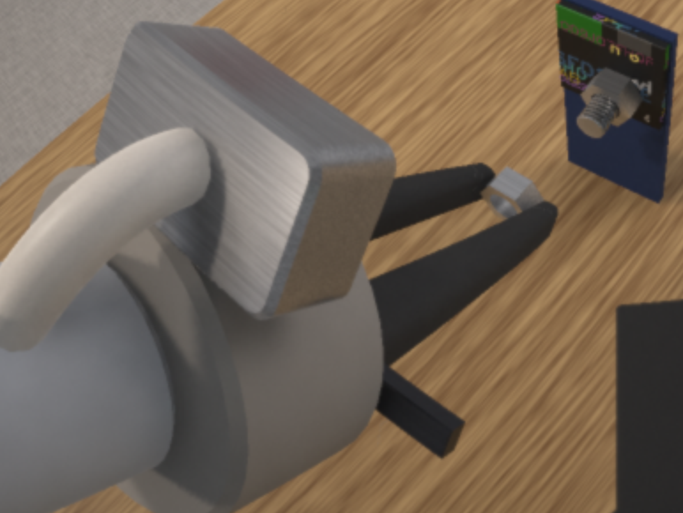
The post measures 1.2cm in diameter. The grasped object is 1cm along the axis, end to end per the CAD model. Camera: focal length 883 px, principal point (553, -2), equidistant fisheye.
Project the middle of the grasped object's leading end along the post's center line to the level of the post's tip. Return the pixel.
(572, 120)
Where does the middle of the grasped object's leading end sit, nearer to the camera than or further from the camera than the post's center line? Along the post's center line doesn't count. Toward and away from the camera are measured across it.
Further
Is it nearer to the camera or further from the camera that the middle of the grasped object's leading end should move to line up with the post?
Nearer
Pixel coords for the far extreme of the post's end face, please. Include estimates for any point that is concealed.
(584, 133)
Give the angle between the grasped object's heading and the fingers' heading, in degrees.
36.8°
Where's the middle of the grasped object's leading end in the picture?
(521, 188)
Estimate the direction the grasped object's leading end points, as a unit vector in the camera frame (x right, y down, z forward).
[0.58, -0.58, 0.57]
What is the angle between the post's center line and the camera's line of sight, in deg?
59.7°
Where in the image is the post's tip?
(589, 127)
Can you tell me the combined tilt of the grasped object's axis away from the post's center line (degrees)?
3.9°
